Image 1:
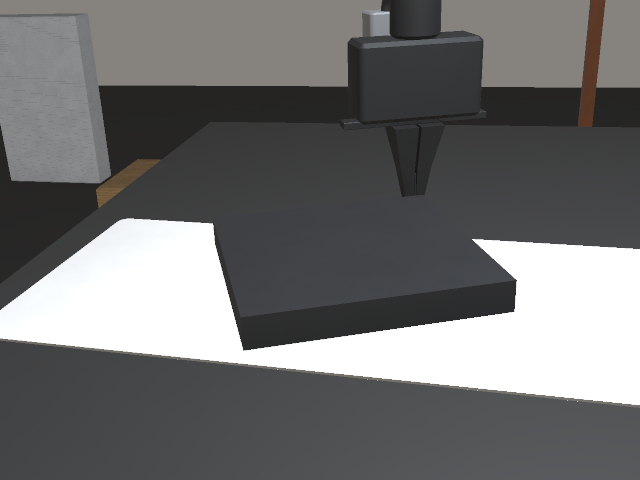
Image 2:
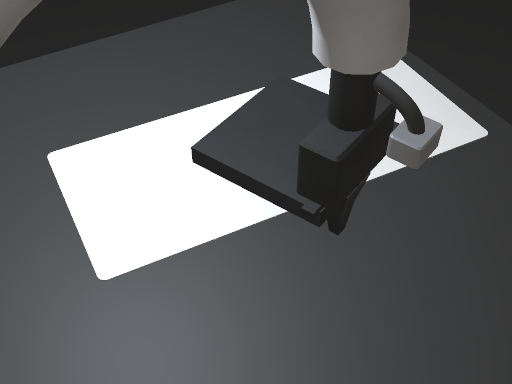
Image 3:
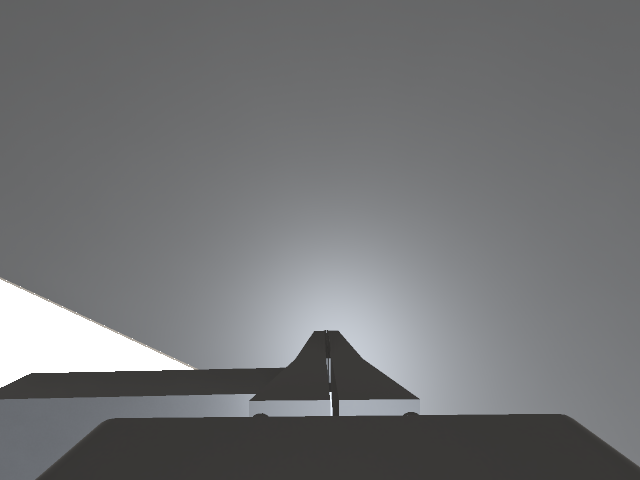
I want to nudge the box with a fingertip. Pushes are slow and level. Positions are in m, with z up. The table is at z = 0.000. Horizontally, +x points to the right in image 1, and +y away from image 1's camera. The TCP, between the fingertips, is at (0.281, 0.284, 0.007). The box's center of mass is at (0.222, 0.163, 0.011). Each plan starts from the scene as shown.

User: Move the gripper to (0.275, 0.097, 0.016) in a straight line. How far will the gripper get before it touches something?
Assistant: About 0.013 m

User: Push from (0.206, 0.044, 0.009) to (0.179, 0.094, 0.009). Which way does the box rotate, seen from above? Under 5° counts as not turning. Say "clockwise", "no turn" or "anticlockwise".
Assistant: clockwise

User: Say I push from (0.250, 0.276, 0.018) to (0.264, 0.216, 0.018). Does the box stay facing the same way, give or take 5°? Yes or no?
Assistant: No
